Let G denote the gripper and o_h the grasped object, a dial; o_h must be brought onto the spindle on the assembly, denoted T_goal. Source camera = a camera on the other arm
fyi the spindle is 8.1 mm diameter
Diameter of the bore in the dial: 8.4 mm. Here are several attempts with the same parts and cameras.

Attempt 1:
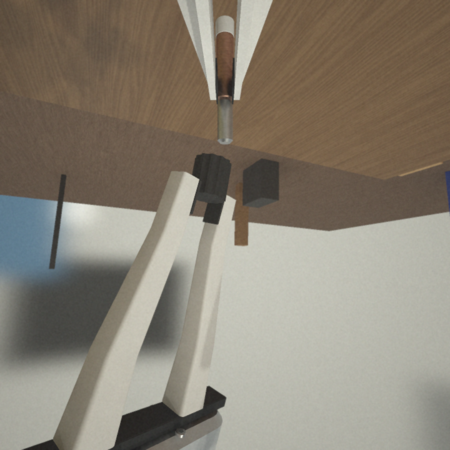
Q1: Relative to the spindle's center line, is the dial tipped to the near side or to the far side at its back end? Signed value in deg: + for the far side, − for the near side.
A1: -11

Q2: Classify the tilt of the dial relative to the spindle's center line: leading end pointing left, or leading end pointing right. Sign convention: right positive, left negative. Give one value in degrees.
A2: 10

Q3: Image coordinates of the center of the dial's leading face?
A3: (213, 161)

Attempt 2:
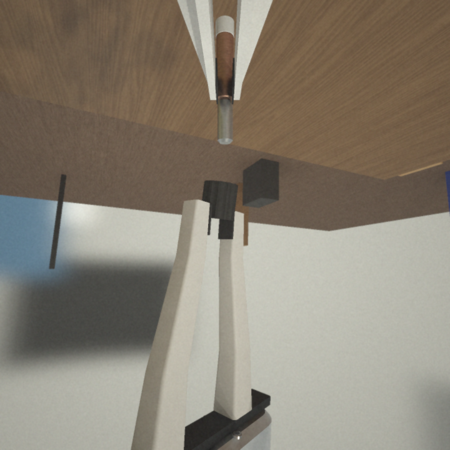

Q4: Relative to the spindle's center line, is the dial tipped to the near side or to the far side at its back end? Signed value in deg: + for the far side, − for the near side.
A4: 0

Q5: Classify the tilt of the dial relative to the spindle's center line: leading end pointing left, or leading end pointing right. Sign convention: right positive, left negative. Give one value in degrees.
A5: 7

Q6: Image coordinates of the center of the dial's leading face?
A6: (221, 183)

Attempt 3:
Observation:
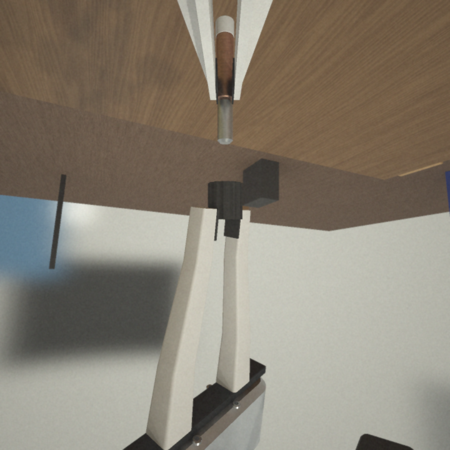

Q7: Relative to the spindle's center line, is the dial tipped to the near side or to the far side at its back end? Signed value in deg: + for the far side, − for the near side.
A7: 0

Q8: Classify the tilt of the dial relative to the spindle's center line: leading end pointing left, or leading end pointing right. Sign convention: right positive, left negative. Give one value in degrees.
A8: 0

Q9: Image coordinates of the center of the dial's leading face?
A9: (225, 183)

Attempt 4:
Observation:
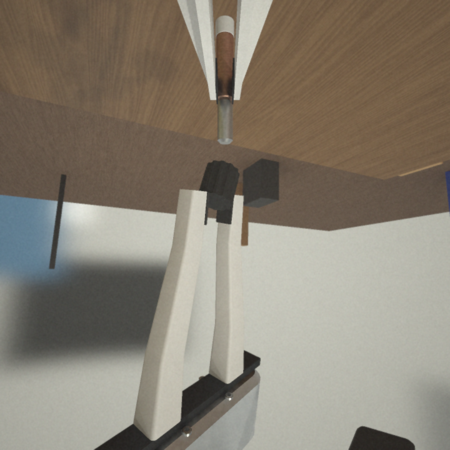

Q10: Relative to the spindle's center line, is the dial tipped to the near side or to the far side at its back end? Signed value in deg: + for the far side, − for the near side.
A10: -24

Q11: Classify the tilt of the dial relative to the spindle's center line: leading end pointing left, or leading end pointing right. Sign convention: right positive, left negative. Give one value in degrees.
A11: 13

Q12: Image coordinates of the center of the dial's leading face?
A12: (222, 170)

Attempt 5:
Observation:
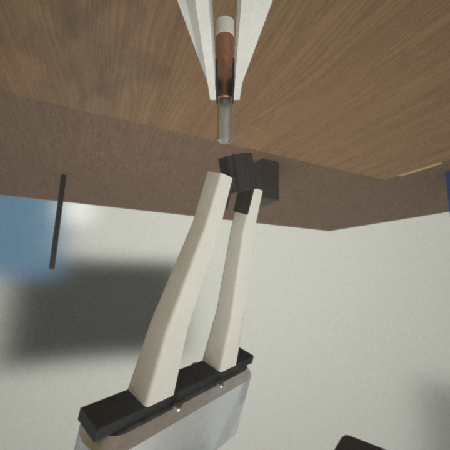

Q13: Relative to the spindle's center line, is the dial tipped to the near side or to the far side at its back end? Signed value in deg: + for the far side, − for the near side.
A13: 4

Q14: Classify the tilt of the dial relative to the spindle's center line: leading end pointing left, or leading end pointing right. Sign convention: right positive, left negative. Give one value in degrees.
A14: -10

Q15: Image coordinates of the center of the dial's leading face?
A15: (235, 156)
